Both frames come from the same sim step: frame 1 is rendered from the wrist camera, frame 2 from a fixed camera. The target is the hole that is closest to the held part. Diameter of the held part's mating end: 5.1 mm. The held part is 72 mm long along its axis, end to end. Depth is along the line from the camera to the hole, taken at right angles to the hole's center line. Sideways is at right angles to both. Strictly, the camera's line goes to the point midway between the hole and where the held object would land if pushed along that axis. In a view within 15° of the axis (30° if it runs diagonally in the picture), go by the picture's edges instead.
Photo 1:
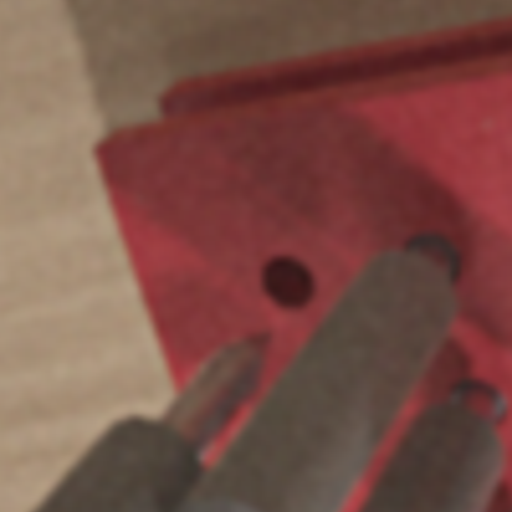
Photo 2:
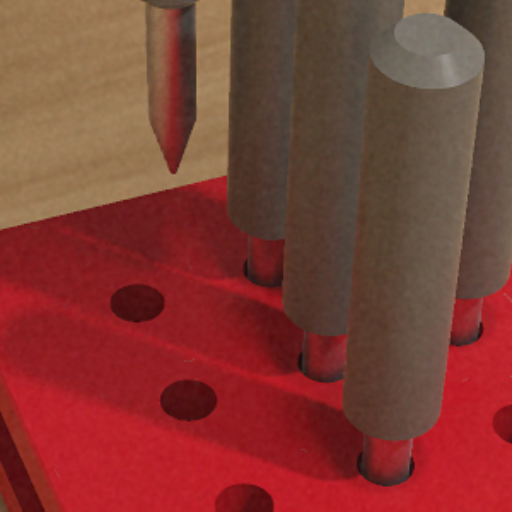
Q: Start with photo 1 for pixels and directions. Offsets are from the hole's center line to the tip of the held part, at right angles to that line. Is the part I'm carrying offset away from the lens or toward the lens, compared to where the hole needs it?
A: It's offset toward the lens.

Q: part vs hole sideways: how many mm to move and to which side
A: 1.6 mm, left

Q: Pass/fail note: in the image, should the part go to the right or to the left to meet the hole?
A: To the left

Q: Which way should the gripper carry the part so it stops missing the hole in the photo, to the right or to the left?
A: It should carry it to the left.
